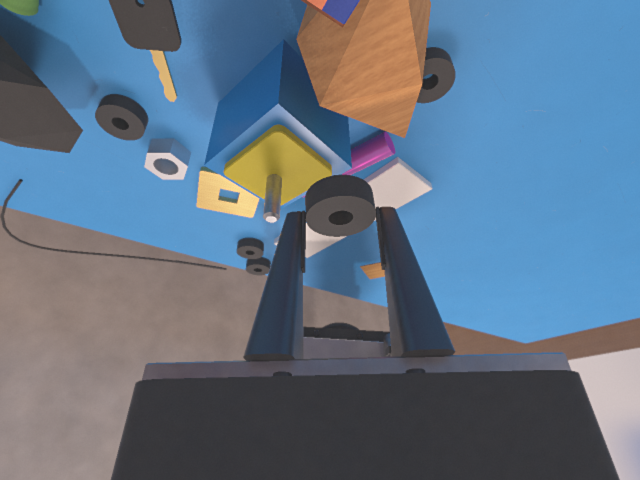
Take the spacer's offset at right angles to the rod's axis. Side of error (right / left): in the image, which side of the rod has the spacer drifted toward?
Right

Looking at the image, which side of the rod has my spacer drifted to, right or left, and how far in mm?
Right, 29.2 mm

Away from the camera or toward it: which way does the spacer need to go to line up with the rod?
away

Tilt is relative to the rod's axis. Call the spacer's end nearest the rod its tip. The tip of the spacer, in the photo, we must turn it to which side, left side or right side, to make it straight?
right

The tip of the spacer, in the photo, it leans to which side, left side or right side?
left
